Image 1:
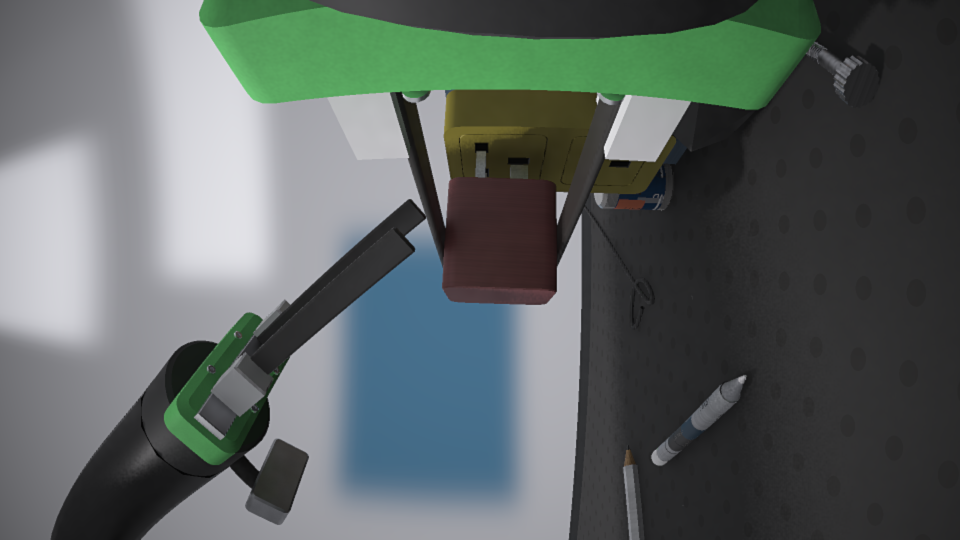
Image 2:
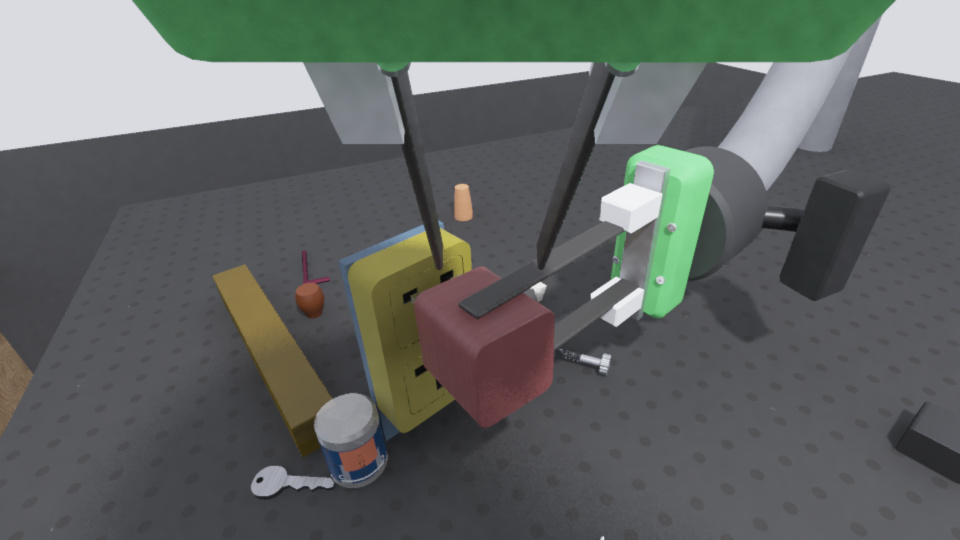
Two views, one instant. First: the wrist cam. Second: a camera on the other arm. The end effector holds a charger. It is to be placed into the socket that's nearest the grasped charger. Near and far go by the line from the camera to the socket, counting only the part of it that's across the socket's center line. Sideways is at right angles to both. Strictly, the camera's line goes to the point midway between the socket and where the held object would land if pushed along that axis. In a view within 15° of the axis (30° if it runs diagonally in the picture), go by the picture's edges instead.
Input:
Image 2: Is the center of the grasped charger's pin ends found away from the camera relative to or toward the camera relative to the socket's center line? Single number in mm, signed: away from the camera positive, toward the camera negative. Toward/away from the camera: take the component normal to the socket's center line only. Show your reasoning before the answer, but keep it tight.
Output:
Image 2: leading end at (438, 303), socket at (431, 301)
Image 1: leading end at (502, 165), socket at (502, 161)
Let g be the gap along the axis, d the offset away from image 2's camera, and s the offset downward in image 2
s ≈ -1.5 mm
In image 2 it looks 3.3 mm out along the axis: 0.74 g + 0.67 d = 3.3
In image 1 it looks 2.0 mm out along the axis: 0.85 g - 0.3 d + 0.44 s = 2.0
Solving: g = 3.5 mm, d = 1.1 mm
Final answer: 1.1
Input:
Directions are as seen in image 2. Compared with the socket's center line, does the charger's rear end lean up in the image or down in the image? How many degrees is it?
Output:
down, 3°
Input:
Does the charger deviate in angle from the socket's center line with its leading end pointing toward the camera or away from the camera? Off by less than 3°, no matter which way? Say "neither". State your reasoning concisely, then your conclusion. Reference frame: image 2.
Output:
If it were straight, the charger would be seen about 49° from end-on
It's seen about 44° from end-on
Its rear end leans 49 - 44 = 5° toward the camera, so its leading end points away from the camera
Final answer: away
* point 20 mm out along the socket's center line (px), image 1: (503, 198)
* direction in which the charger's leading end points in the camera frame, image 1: [0.03, -0.98, 0.22]
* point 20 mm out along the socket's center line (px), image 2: (456, 320)
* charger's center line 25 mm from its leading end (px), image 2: (467, 327)
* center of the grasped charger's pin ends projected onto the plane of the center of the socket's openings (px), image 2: (434, 300)
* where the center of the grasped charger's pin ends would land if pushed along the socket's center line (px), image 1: (502, 158)
